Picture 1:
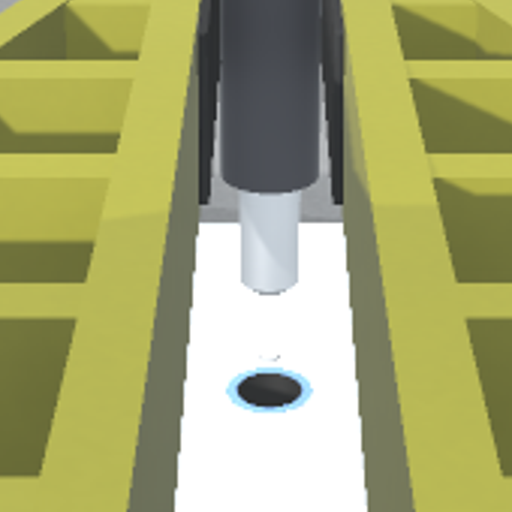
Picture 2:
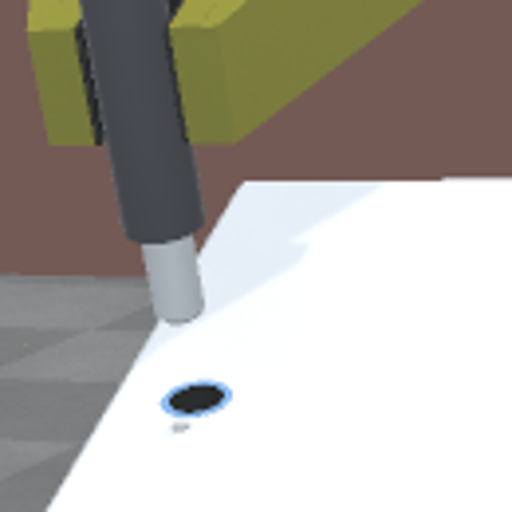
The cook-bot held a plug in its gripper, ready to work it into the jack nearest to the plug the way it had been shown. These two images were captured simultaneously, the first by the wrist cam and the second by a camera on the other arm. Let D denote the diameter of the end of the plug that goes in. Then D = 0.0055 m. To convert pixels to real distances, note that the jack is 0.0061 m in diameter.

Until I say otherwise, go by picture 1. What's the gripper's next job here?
It's lined up and straight, so slide it straight in.
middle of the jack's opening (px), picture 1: (269, 390)
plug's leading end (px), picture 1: (269, 285)
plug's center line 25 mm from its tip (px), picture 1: (270, 24)
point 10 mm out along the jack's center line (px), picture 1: (269, 291)
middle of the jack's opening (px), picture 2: (196, 399)
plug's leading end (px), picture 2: (181, 315)
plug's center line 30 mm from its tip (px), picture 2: (134, 60)
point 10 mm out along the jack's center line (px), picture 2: (182, 318)
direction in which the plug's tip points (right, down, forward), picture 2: [0.15, 0.85, 0.50]
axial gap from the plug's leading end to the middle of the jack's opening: 10.5 mm
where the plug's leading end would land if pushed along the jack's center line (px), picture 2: (196, 400)
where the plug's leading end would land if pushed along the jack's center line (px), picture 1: (269, 388)
